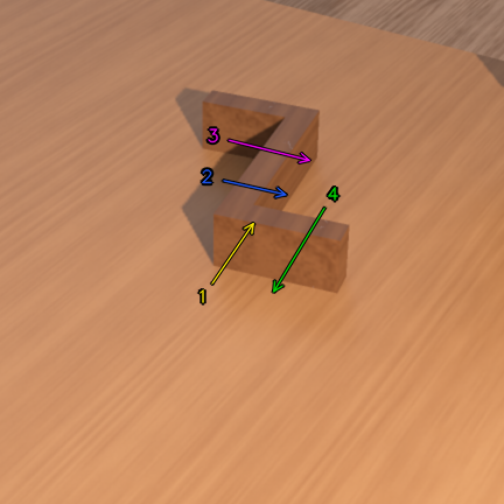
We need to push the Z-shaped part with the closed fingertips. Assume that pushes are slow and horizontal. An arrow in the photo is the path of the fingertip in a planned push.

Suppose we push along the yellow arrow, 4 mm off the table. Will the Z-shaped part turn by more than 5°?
No.

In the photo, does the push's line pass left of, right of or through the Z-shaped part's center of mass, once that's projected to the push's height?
Through it

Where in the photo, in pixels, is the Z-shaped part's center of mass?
(269, 183)

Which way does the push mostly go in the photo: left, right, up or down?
up
